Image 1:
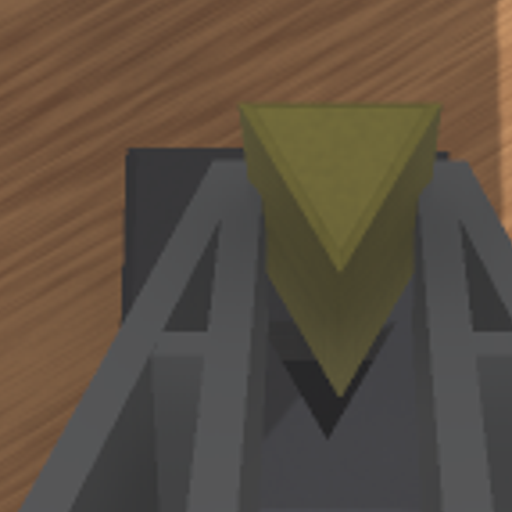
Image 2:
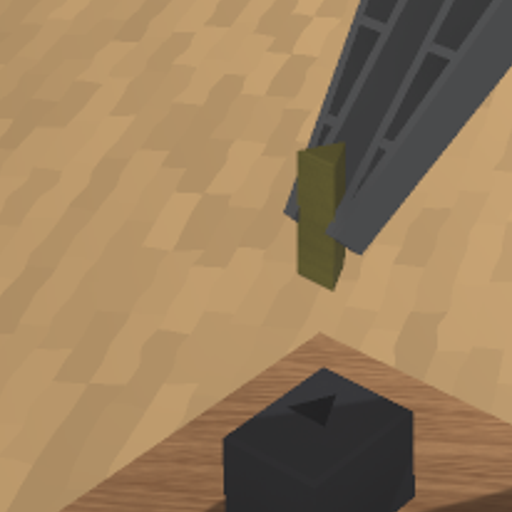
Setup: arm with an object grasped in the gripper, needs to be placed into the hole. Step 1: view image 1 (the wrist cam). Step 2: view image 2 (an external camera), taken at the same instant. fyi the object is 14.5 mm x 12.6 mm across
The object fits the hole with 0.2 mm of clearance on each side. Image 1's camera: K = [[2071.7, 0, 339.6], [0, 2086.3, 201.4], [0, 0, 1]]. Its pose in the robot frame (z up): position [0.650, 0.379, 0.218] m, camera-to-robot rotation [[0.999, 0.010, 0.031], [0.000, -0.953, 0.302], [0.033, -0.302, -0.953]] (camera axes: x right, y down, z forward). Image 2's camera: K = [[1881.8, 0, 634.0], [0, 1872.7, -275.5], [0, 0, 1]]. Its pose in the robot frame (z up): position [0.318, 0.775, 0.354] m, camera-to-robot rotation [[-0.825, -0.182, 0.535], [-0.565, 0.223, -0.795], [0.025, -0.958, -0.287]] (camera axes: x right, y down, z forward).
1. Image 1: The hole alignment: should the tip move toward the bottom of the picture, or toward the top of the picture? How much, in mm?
up, 5.1 mm

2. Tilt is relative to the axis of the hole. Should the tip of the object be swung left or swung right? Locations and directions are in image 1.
It should be swung left.

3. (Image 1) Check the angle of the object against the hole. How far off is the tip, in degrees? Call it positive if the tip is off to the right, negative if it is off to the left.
+2°
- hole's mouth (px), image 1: (327, 360)
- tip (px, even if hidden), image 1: (340, 307)
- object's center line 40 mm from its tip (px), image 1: (340, 164)
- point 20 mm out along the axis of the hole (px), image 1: (332, 313)
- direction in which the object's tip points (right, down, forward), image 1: [0.00, 0.30, 0.95]
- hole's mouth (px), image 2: (316, 409)
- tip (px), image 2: (325, 278)
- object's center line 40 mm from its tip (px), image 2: (325, 157)
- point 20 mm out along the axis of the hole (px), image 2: (314, 351)
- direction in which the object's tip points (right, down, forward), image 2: [-0.05, 0.95, 0.30]
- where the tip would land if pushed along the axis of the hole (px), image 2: (328, 400)
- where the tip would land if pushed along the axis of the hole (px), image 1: (327, 406)
